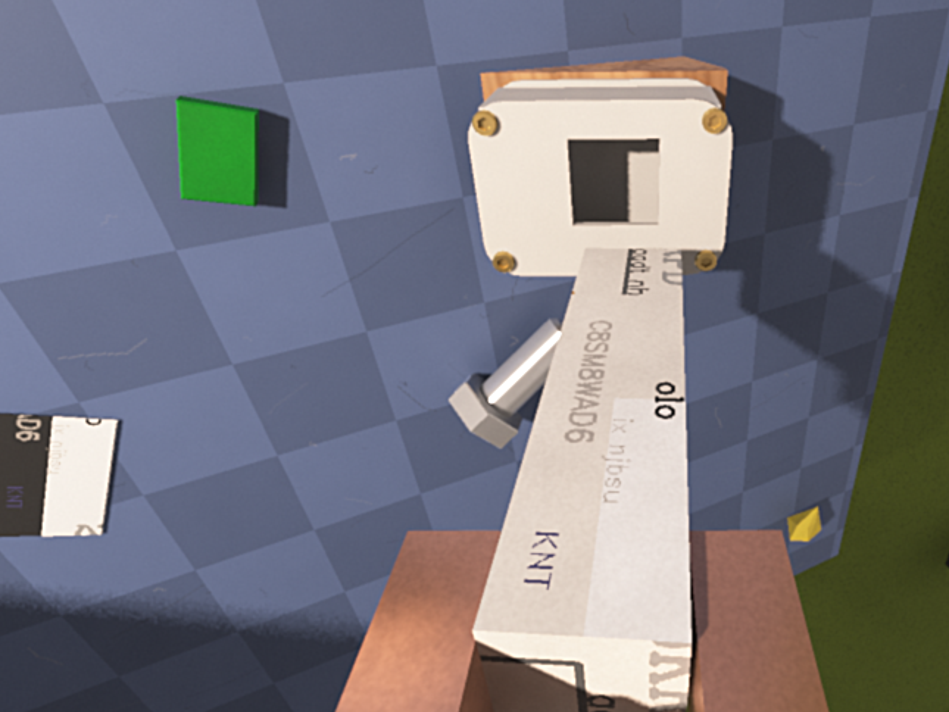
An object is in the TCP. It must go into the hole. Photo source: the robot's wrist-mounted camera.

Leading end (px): (633, 290)
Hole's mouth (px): (614, 183)
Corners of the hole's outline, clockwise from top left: (566, 139), (659, 138), (658, 225), (572, 225)
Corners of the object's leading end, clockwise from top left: (585, 247), (681, 249), (678, 330), (589, 328)
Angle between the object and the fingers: 3 deg
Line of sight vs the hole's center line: 19 deg
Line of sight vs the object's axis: 30 deg
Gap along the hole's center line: 26 mm
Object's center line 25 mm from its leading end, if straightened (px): (633, 342)
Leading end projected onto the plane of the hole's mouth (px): (633, 250)
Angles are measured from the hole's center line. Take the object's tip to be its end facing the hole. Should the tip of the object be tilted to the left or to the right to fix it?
The tip should be tilted to the left.
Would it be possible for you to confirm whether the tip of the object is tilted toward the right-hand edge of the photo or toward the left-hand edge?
It is tilted toward the right-hand edge.
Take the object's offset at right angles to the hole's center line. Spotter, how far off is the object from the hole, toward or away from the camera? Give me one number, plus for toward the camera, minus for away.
-21 mm
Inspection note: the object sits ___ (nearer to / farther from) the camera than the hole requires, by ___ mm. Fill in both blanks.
Farther from, 21 mm
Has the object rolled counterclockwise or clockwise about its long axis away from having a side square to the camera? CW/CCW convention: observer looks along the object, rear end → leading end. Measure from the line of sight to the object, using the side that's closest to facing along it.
Counterclockwise
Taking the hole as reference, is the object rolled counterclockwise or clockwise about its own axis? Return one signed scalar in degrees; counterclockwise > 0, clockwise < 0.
0
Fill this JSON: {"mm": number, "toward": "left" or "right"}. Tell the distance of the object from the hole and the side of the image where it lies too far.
{"mm": 6, "toward": "right"}
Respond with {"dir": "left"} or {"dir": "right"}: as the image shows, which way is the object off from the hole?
{"dir": "right"}
